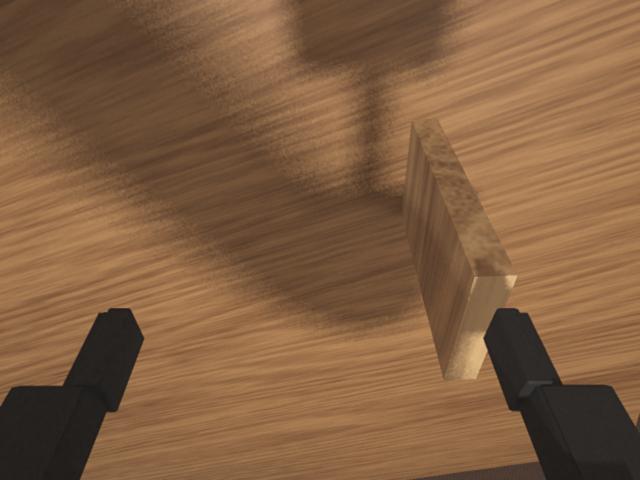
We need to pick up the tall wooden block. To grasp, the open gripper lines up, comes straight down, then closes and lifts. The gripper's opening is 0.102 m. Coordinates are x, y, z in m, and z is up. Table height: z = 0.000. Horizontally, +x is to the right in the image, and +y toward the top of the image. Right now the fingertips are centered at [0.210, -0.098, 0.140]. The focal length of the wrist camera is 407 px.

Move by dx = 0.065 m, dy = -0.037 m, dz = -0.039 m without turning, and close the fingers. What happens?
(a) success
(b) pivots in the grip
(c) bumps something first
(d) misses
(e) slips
a

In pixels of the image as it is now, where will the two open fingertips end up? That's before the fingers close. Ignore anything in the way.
[347, 300] and [586, 300]

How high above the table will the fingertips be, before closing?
0.101 m

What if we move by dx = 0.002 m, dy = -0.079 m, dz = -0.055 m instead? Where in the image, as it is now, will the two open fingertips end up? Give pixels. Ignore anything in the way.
[221, 330] and [417, 330]

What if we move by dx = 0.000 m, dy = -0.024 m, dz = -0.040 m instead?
[188, 280] and [441, 280]

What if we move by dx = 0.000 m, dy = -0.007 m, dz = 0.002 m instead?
[142, 343] and [485, 342]

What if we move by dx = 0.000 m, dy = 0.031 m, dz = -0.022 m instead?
[131, 192] and [494, 194]
